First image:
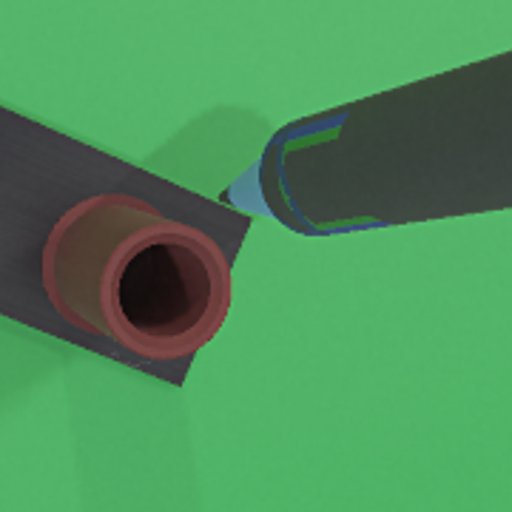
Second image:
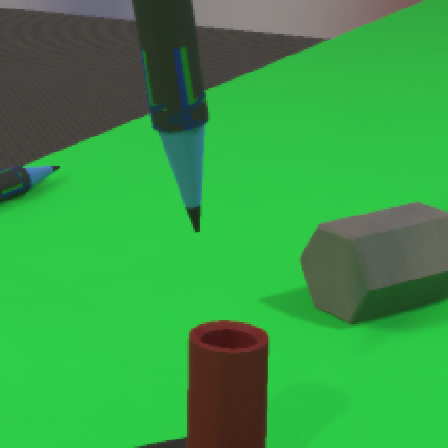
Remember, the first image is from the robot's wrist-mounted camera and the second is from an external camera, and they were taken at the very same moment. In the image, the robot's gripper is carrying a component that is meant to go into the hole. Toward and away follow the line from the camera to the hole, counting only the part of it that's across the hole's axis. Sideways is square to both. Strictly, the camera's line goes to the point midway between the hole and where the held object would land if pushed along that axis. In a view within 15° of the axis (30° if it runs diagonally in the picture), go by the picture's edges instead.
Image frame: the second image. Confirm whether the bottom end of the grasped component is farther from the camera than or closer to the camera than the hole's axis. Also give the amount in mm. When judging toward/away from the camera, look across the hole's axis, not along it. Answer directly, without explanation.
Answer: closer, 14.7 mm
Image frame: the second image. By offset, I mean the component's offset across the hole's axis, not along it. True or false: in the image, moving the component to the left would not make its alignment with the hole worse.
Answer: False
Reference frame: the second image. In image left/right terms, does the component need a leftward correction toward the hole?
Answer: No
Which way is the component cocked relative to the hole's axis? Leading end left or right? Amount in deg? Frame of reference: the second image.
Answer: right, 9 degrees
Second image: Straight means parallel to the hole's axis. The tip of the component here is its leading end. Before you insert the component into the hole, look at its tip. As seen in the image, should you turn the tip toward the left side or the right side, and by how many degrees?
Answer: The left side, 9 degrees
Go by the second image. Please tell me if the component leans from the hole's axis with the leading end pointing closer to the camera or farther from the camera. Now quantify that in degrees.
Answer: farther, 4 degrees
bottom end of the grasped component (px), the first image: (223, 197)
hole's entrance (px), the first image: (167, 291)
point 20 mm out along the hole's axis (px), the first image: (202, 308)
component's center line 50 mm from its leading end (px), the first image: (392, 158)
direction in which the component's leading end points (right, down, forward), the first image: [-0.39, 0.15, 0.91]
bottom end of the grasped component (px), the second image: (197, 231)
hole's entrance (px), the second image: (228, 335)
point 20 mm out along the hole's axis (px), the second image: (230, 266)
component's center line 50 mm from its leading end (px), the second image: (169, 46)
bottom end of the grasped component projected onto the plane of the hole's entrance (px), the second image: (194, 355)
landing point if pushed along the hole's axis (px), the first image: (160, 183)
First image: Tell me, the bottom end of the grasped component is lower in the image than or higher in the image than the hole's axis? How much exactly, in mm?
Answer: higher, 15.6 mm
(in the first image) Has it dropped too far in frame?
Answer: No
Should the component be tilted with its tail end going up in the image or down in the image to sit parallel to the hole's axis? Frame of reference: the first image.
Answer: down
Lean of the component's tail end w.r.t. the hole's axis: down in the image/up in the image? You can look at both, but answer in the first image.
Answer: up
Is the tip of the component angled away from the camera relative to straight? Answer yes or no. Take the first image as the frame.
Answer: no
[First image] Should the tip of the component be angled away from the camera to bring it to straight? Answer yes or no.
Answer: yes
